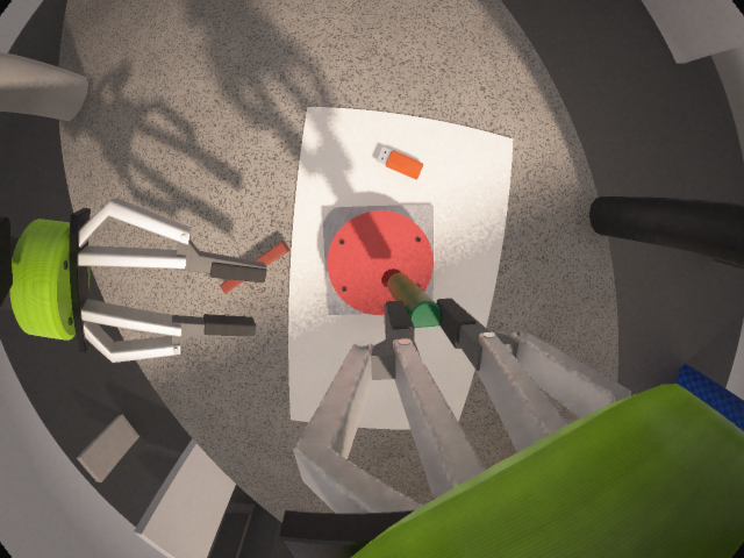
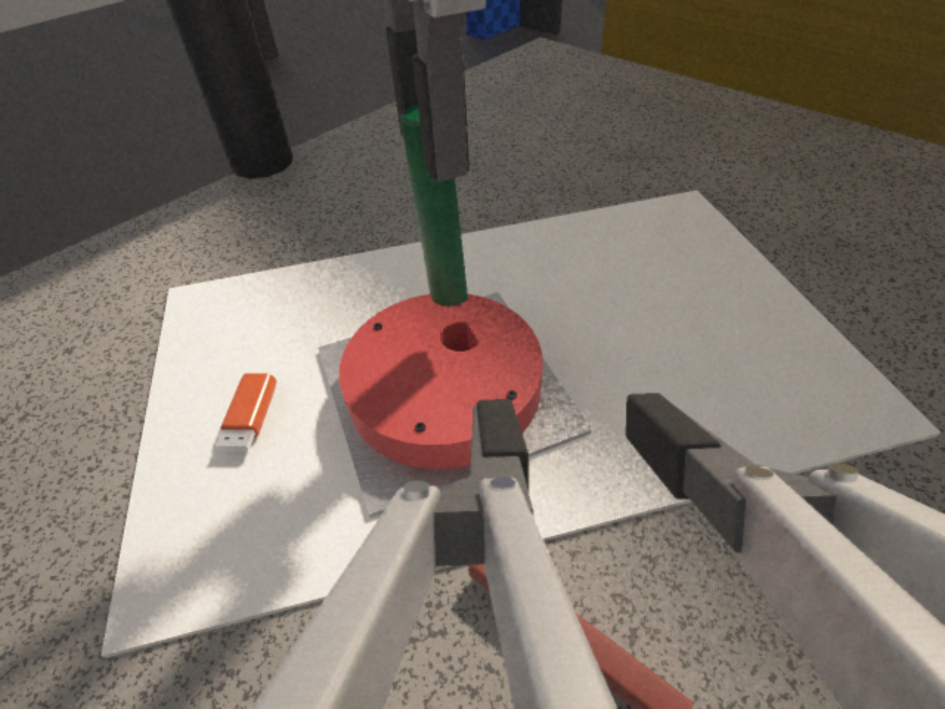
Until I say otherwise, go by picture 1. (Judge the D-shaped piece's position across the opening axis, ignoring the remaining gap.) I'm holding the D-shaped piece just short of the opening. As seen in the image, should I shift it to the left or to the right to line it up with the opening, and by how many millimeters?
To the left, 2.2 mm

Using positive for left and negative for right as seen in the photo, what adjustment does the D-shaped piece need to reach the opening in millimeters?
+2.2 mm

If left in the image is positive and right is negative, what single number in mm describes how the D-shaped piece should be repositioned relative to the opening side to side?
+2.2 mm

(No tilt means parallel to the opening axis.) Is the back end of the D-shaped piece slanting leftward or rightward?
It slants rightward.

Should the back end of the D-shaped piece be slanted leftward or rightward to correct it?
It should be slanted leftward.

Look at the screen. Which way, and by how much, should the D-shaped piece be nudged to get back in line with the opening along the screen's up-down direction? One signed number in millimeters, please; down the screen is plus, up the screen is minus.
+2.1 mm

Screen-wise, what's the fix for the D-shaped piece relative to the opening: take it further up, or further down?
Take it further down on the screen.

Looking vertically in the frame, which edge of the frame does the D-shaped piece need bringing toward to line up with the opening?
The bottom edge
